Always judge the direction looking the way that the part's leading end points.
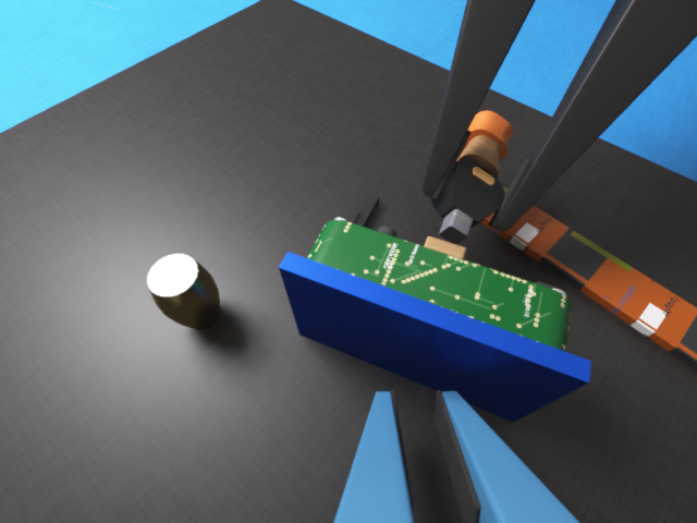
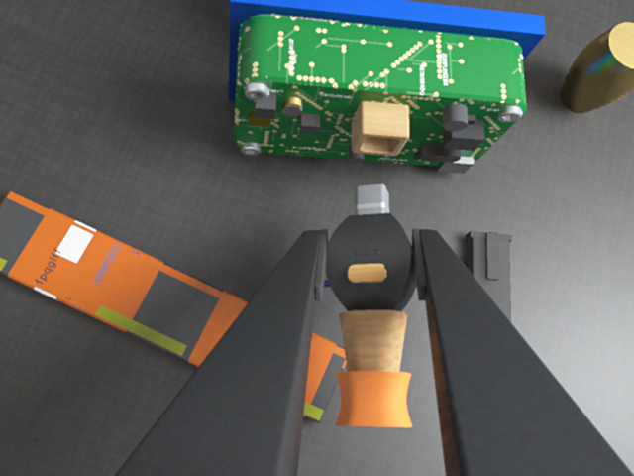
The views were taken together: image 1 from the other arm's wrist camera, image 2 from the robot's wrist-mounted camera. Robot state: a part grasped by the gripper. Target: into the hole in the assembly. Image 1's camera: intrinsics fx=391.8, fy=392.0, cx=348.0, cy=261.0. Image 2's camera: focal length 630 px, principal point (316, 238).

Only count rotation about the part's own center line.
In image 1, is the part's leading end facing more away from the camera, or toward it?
toward
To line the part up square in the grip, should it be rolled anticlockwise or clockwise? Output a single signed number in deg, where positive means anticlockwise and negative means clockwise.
-11
